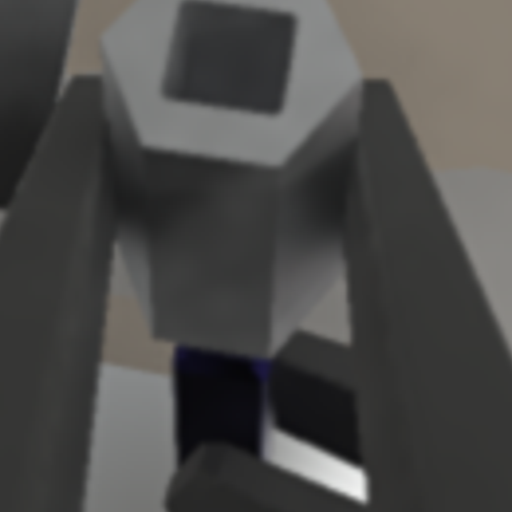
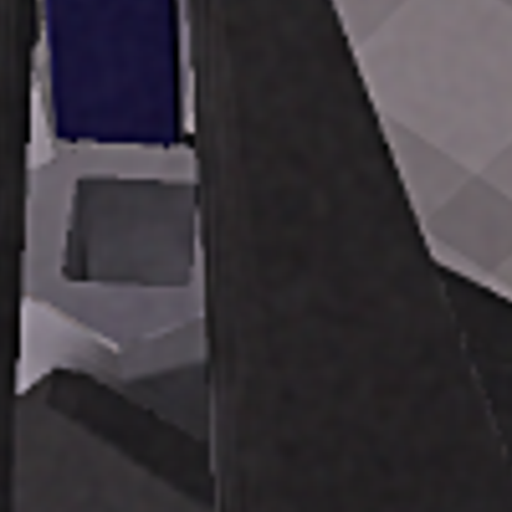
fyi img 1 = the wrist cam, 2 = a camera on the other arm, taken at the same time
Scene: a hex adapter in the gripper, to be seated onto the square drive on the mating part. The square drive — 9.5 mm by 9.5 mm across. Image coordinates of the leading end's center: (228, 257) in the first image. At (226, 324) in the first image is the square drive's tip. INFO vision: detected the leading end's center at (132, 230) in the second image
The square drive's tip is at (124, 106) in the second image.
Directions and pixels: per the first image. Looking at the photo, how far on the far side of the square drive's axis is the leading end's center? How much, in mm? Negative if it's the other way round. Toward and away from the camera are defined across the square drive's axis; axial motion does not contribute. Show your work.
The first image: leading end at (228, 257), square drive at (226, 324)
The second image: leading end at (132, 230), square drive at (124, 106)
Let g be the gap along the axis, d the offset away from the first image's camera, and s the offset to the right in the first image
s ≈ 0.1 mm
In the first image it looks 6.0 mm out along the axis: 0.44 g + 0.9 d = 6.0
In the second image it looks 9.2 mm out along the axis: 0.66 g - 0.22 d + 0.72 s = 9.2
Solving: g = 13.8 mm, d = -0.1 mm
Final answer: -0.1
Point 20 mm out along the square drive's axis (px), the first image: (226, 224)
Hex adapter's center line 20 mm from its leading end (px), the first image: (229, 145)
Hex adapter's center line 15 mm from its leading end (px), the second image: (139, 354)
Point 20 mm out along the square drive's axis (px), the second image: (134, 281)
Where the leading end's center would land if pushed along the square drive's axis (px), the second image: (125, 107)
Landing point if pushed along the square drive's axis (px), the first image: (227, 325)
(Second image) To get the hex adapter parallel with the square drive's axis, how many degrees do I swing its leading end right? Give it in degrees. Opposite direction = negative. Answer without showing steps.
0
